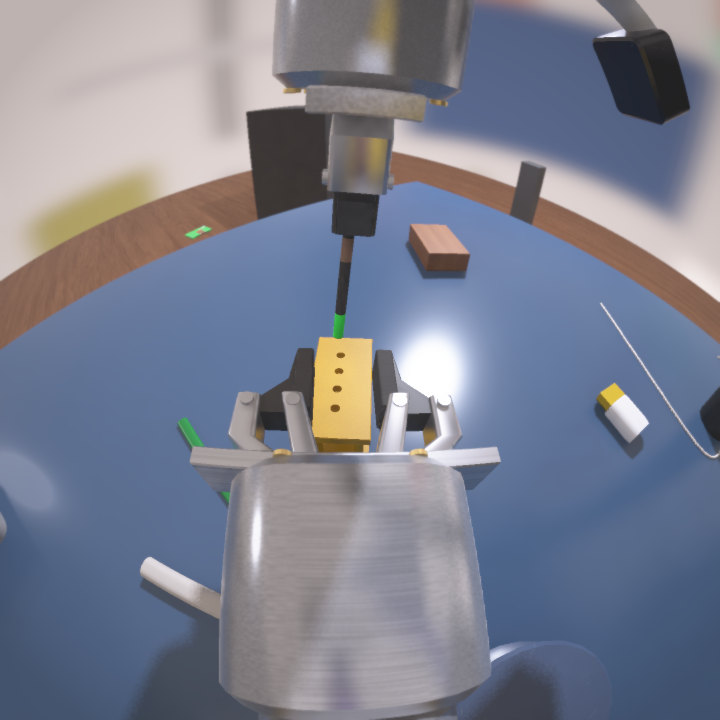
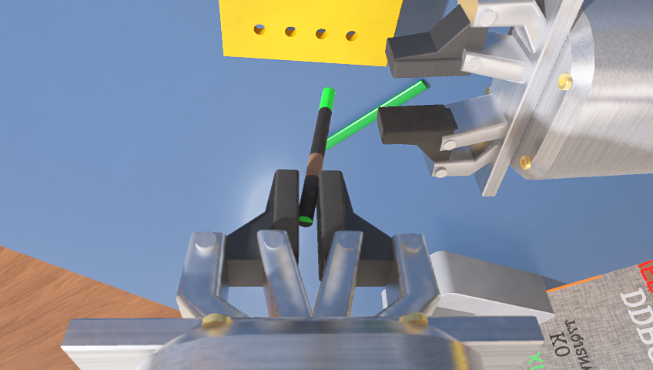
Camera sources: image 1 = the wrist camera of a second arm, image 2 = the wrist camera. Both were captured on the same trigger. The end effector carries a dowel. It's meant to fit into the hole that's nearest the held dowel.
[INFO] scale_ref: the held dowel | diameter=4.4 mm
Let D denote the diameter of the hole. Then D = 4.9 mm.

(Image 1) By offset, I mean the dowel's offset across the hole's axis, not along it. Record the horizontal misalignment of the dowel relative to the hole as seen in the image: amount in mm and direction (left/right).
1.5 mm right
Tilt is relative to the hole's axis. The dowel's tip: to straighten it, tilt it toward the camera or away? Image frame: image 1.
Away, by 8°.
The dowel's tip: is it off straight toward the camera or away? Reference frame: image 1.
Toward, by 8°.
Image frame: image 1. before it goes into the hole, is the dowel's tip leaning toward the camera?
yes
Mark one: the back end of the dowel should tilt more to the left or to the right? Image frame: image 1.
left
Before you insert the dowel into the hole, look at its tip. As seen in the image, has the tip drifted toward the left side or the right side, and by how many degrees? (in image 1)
The left side, 6 degrees
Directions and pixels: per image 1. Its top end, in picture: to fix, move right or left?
left
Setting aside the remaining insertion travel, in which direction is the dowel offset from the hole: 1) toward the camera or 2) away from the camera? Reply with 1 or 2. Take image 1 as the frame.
1
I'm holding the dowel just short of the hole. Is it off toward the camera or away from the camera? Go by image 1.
It's off toward the camera.
